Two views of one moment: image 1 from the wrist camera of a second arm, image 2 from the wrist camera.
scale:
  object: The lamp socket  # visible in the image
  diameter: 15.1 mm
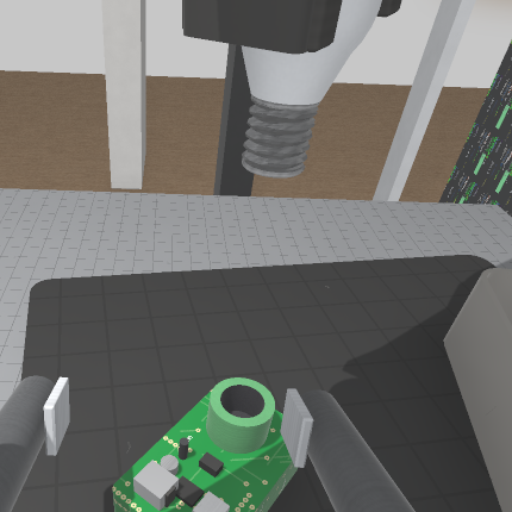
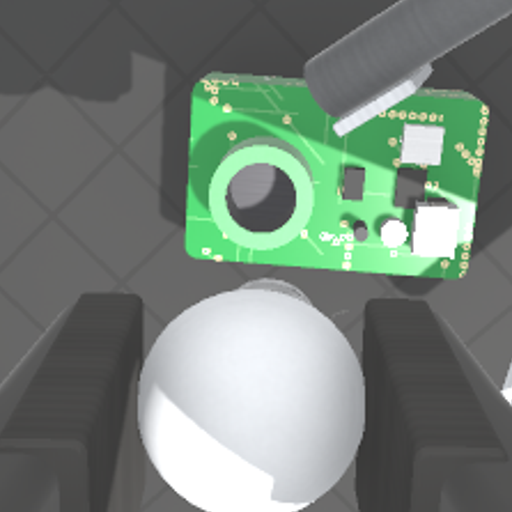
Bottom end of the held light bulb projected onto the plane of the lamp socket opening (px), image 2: [285, 211]
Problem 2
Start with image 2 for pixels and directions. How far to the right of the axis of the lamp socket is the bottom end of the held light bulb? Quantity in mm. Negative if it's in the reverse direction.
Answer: 5.1
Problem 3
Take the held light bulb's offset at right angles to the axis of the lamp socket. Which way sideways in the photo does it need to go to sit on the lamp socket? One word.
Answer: left
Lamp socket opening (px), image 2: [261, 198]
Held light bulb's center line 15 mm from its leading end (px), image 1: [287, 89]
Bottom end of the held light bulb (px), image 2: [269, 324]
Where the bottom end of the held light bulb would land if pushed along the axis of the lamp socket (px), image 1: [228, 406]
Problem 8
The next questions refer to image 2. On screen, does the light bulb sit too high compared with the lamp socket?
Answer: No
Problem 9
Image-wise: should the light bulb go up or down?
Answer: Up
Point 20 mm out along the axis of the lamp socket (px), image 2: [255, 217]
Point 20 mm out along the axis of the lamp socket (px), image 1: [251, 358]
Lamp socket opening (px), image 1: [242, 400]
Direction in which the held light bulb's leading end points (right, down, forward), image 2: [0.07, -0.31, 0.95]
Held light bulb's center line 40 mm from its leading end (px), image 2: [243, 439]
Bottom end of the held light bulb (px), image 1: [272, 166]
